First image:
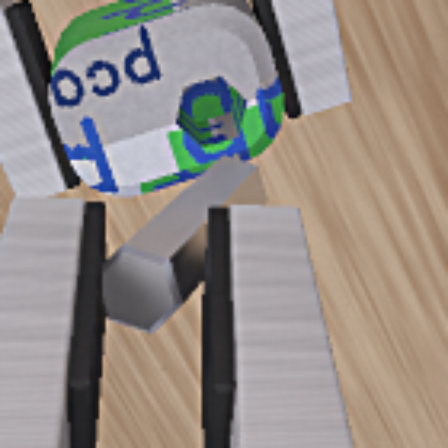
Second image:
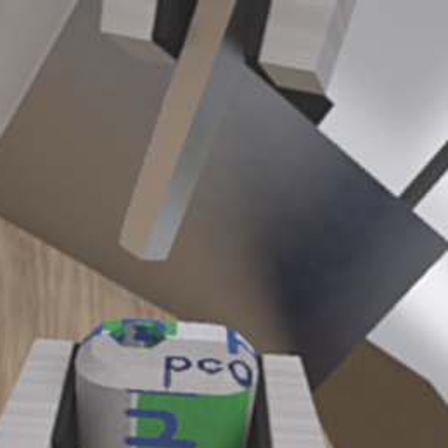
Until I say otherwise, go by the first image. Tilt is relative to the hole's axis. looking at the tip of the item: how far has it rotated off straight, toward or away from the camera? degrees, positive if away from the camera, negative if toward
+11°
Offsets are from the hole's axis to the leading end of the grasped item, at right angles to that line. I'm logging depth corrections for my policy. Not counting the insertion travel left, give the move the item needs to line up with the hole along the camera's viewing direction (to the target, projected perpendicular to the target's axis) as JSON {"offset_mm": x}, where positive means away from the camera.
{"offset_mm": -4.8}
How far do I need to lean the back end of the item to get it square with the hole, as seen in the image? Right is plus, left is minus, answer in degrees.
17°
